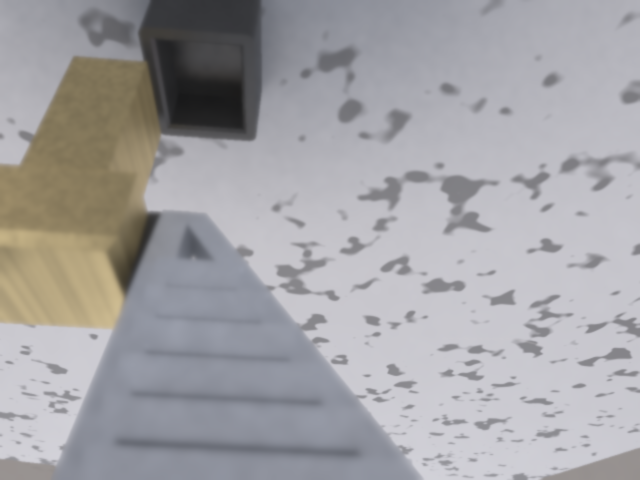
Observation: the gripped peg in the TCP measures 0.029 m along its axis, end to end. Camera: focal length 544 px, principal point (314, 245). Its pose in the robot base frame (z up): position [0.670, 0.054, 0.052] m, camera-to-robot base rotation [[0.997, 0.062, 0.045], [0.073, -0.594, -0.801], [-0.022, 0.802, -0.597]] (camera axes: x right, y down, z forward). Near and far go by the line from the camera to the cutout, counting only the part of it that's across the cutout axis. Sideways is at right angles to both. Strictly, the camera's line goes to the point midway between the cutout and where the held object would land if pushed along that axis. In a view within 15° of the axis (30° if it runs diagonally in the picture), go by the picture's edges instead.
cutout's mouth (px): (202, 89)
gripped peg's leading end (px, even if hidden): (121, 96)
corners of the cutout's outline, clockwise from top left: (154, 41), (240, 47), (243, 131), (169, 126)
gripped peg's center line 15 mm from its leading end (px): (88, 184)
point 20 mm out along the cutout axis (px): (174, 210)
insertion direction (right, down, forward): [0.02, -0.80, 0.60]
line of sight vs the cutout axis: 39.1°
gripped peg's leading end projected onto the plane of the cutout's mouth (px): (123, 88)
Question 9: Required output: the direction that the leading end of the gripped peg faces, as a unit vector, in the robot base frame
[0.00, 0.00, -1.00]
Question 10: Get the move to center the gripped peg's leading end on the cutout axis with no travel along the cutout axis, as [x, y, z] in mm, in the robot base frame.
[9.9, 0.7, 0.0]
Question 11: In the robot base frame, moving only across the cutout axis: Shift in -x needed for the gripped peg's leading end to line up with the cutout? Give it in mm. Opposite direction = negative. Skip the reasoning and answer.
-9.9
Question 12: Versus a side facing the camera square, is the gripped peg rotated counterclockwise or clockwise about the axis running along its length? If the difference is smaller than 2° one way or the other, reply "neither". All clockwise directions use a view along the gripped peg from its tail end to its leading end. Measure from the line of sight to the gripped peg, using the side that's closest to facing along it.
counterclockwise
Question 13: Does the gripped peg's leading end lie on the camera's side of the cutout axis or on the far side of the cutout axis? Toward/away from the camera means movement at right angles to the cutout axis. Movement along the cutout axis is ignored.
far side
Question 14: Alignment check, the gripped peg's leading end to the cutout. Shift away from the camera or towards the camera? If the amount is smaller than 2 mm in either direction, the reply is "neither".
towards
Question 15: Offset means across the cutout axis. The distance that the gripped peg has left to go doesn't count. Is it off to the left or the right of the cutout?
left
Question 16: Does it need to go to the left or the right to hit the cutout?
right
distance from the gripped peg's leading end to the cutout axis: 9.9 mm
